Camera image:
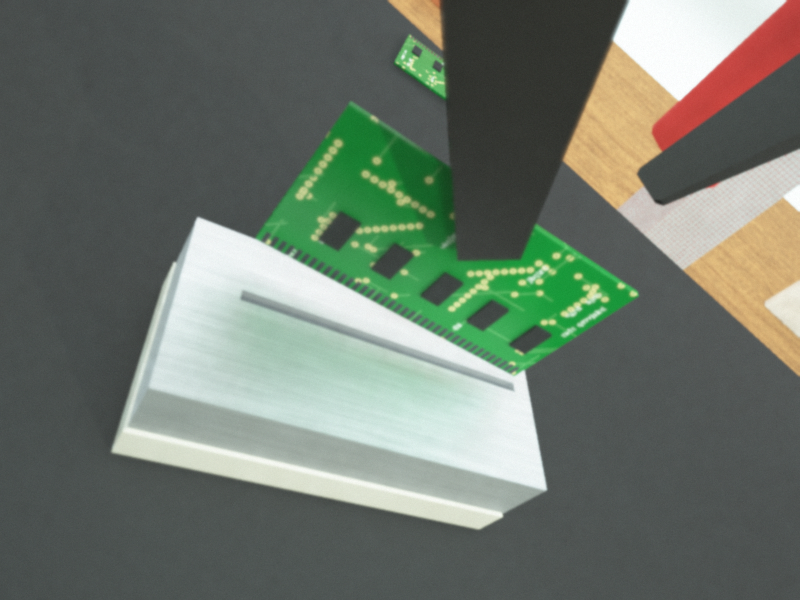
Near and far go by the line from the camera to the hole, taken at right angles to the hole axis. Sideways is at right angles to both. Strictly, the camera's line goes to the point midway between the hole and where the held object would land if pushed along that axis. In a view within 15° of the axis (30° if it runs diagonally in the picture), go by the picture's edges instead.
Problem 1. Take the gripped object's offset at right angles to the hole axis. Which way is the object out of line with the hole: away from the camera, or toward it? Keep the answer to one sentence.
It is out of line away from the camera.

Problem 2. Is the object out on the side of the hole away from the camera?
Yes

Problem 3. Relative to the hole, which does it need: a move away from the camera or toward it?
toward

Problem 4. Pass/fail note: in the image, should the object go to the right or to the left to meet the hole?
To the right

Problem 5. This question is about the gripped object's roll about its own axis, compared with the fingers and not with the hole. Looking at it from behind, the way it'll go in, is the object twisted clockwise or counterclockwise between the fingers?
clockwise

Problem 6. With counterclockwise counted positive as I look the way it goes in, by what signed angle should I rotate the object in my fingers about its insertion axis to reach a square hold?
7°

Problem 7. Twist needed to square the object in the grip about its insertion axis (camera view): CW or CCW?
CCW

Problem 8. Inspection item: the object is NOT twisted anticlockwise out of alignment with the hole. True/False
True

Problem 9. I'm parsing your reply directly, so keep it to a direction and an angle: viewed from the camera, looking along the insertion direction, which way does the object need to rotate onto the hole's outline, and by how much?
counterclockwise 7°

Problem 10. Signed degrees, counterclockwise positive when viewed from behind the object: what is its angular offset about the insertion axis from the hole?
-7

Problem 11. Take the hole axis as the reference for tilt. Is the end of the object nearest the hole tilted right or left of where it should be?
left

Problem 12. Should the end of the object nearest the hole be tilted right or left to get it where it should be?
right

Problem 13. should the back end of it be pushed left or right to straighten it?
left
